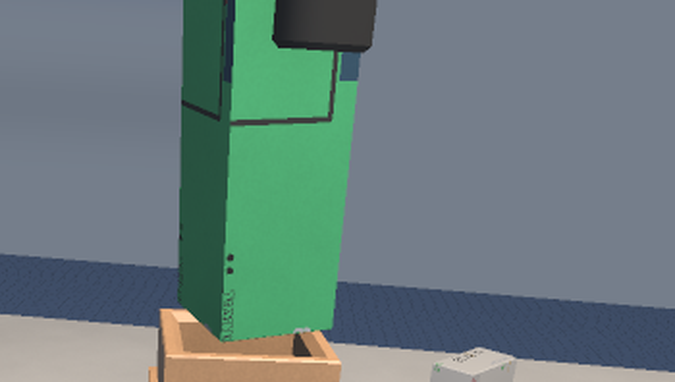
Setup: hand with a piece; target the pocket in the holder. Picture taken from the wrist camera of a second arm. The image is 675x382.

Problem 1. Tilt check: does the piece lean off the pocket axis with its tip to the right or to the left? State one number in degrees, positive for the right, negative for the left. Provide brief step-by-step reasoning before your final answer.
Tip at (252,315)
50 mm back along its center line: (266,80)
If it were straight, that would be at (272,79)
The difference has a component of 6.3 px to the left
At about 4.89 px/mm, that's 6.3 / 4.89 = 1.3 mm
Its top leans asin(1.3 / 50) = 1° that way, so its tip points to the right
=> 1
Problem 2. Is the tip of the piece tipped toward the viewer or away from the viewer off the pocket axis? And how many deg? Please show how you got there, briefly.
If it were straight, the piece would be seen about 75° from end-on
It's seen about 70° from end-on
Its top leans 75 - 70 = 5° toward the viewer, so its tip points away from the viewer
=> away, 5 deg
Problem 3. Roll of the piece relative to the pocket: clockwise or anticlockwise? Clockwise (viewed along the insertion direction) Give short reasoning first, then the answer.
Across its tip, its midline runs from (198,321) to (304,309)
Matched to the pocket, that would run from (194,315) to (310,315)
So it's rolled about 18° anticlockwise
=> anticlockwise
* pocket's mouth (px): (244,333)
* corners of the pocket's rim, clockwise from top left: (178,313), (295,318), (317,354), (185,349)
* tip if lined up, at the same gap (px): (245,316)
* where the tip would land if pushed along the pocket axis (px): (250,332)
